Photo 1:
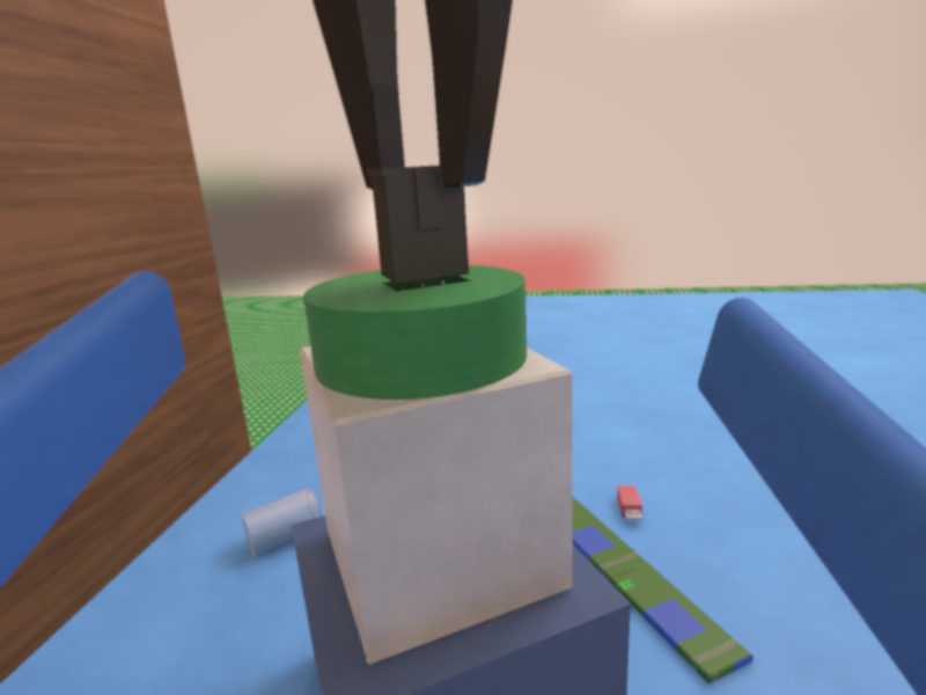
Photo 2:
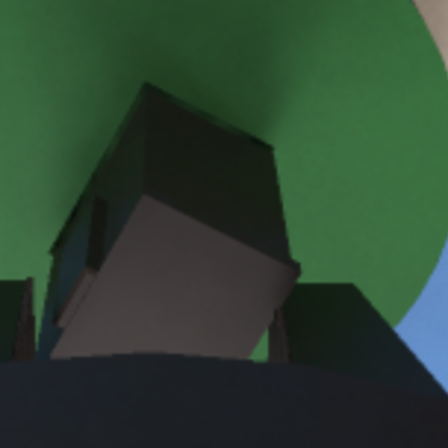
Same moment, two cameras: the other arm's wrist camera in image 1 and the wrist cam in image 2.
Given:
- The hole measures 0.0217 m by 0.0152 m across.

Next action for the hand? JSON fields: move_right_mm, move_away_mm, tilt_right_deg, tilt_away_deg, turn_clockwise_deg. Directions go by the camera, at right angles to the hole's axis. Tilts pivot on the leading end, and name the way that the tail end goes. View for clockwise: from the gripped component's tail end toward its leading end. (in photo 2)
{"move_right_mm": -0.2, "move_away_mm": 0.3, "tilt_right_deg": 0, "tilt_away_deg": 0, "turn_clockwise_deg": 0}
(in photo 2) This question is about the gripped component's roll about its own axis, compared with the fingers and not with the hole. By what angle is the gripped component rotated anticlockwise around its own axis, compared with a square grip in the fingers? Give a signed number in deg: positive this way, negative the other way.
-28
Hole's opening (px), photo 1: [426, 281]
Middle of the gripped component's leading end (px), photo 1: [424, 275]
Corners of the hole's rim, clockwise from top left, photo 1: [381, 282], [452, 272], [472, 281], [396, 291]
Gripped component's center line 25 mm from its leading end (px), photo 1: [417, 181]
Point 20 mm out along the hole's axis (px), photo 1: [420, 208]
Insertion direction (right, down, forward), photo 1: [0.06, 0.95, 0.30]
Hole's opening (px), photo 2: [160, 201]
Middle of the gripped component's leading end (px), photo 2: [161, 206]
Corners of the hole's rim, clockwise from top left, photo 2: [144, 80], [276, 147], [175, 315], [47, 253]
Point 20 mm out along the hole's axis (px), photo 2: [159, 287]
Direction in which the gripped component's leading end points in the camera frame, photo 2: [0.00, -0.31, 0.95]
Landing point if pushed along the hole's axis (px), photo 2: [161, 198]
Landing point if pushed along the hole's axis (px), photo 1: [424, 281]
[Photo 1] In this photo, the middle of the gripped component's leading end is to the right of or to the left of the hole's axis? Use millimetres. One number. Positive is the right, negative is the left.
-0.3
